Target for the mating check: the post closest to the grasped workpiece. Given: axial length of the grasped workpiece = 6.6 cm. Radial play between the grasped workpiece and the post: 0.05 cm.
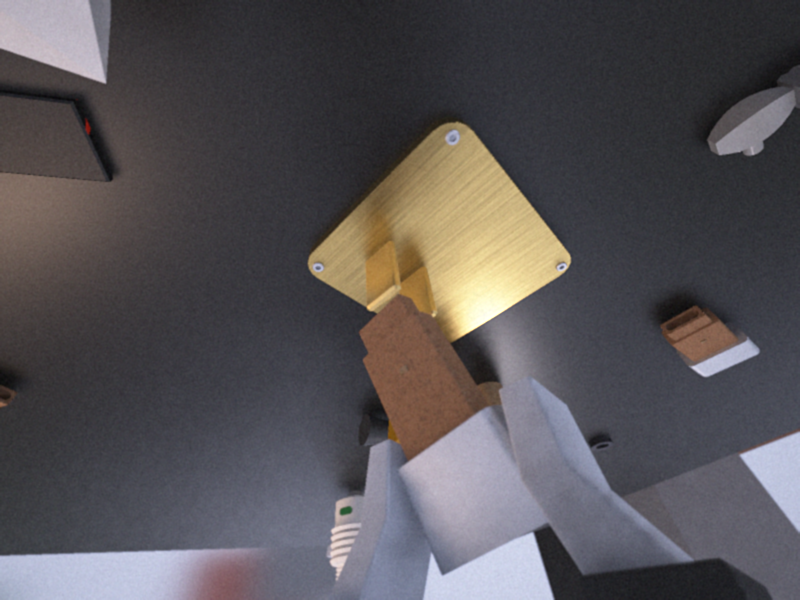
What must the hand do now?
Tilt the grasped workpiece's rear end 20° left and 9° closer to the camera, pivoting on its leading end. Then slide it straight on.

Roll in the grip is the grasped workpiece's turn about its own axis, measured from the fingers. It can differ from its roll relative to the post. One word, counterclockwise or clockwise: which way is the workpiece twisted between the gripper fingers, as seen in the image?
clockwise

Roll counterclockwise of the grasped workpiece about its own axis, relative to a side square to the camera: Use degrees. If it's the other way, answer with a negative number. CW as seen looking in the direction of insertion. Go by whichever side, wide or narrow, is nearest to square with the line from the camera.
29

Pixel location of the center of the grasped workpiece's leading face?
[384, 315]

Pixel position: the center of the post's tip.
[383, 300]

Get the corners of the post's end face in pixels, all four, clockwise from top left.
[368, 309], [396, 287], [399, 290], [372, 311]

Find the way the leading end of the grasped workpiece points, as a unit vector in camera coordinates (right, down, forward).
[-0.43, -0.73, 0.53]

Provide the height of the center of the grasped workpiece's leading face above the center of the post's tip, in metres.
0.0068 m

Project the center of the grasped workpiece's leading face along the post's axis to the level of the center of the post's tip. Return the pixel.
[383, 300]

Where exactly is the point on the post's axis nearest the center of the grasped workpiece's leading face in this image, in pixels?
[384, 314]
